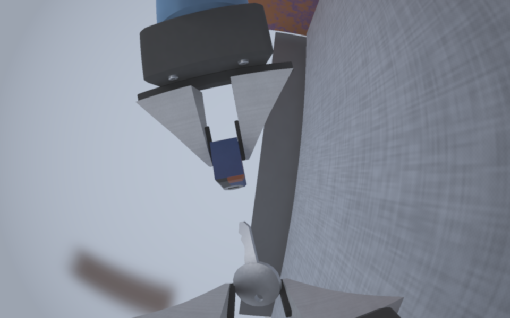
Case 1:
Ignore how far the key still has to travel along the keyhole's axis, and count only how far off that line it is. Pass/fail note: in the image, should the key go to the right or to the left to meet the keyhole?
To the left
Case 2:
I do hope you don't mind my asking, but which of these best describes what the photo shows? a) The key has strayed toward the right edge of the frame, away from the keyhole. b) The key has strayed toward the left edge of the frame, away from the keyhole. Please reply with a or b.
a
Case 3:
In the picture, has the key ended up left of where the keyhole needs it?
No
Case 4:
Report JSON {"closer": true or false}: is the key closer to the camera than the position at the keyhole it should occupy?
{"closer": true}
